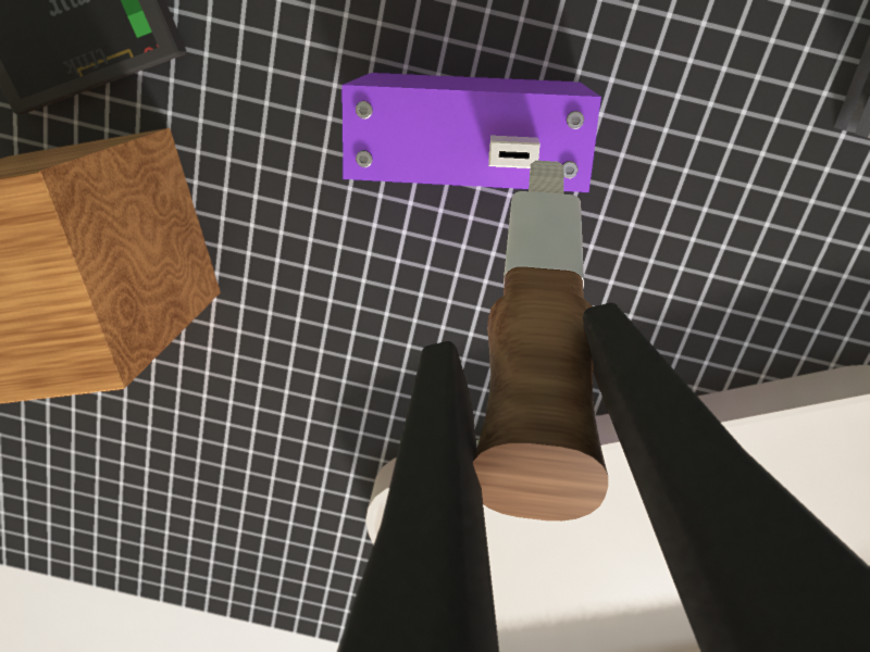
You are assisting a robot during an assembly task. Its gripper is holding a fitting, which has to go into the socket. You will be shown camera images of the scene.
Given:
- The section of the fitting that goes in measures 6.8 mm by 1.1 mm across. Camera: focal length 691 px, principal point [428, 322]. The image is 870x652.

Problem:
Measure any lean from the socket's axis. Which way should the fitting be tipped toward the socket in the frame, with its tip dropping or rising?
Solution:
dropping

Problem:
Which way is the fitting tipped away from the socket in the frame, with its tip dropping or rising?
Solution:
rising

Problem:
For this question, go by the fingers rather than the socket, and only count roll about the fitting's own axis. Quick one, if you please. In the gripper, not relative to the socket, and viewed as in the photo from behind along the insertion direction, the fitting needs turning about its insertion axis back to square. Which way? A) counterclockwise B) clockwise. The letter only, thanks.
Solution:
A

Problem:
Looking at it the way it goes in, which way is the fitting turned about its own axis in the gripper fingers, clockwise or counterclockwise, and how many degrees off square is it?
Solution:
15° clockwise

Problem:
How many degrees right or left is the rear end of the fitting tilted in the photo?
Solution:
4° left.

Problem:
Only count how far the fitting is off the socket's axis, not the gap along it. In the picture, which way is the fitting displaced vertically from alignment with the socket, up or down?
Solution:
Up

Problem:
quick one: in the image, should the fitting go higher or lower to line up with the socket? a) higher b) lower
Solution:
b

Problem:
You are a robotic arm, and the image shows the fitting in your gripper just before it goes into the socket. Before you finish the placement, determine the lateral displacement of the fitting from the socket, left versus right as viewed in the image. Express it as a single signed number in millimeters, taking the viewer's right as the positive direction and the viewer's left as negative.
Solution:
+6.0 mm
